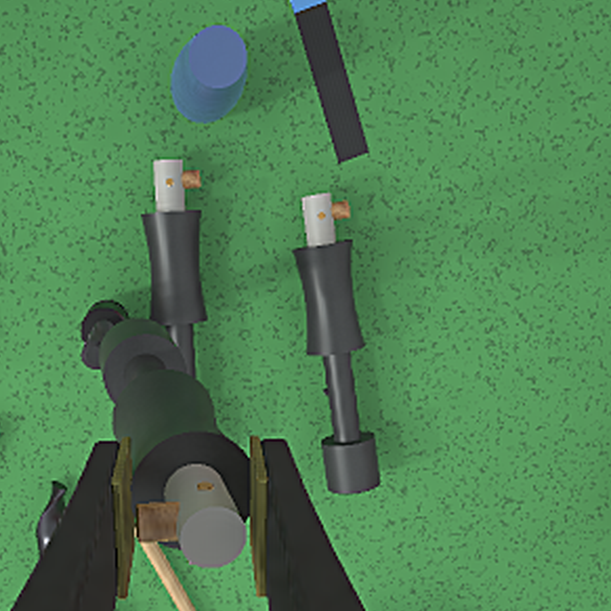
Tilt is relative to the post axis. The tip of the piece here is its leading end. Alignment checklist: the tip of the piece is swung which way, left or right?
left

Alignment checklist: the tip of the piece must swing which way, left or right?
right

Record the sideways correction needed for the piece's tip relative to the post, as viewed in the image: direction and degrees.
Right, 6°

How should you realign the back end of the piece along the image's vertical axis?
Tilt it up

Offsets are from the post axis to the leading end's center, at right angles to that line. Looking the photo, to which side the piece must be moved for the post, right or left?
Left

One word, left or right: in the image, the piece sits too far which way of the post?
right

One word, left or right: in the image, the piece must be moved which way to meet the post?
left
